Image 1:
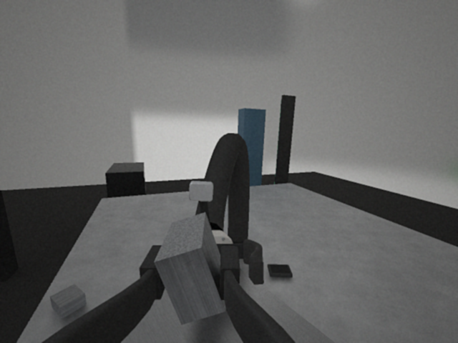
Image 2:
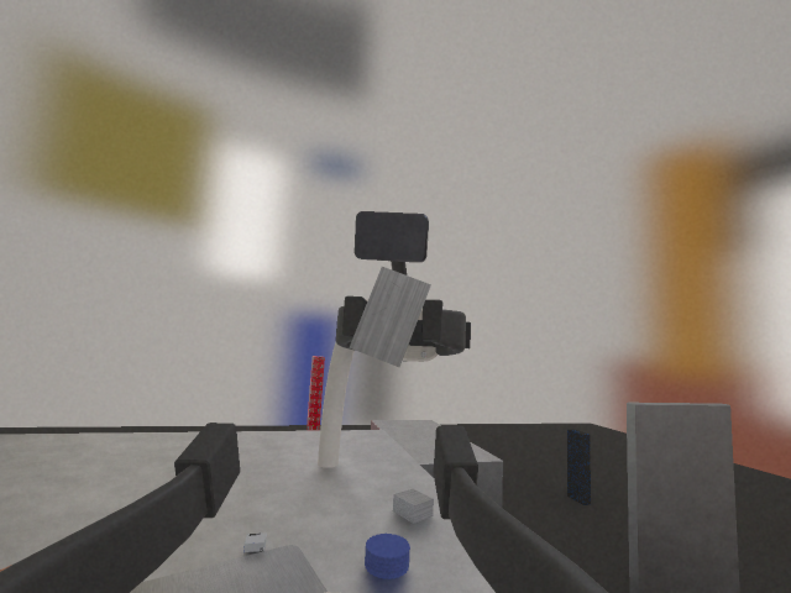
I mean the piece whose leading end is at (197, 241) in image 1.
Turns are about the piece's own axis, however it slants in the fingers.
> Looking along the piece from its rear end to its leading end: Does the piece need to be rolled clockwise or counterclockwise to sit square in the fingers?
clockwise

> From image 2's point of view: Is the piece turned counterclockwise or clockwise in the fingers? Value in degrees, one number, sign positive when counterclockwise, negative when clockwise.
-18

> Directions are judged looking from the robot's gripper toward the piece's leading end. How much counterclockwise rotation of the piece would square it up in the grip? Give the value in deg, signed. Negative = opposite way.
-18

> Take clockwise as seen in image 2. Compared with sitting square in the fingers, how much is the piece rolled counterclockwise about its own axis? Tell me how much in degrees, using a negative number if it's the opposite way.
-18
